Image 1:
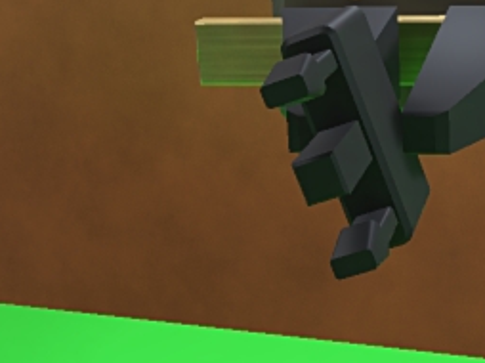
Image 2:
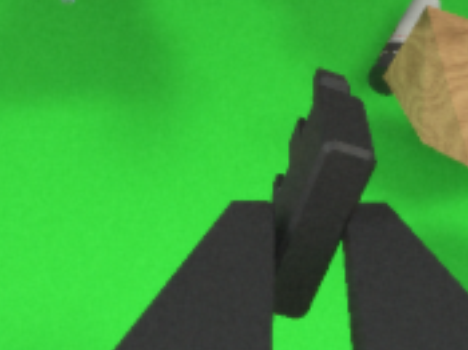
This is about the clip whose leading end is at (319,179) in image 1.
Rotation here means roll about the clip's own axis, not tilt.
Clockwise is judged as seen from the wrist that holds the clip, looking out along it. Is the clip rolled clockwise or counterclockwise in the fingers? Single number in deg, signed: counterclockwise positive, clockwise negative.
-18
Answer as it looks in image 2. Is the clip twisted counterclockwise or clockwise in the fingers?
clockwise
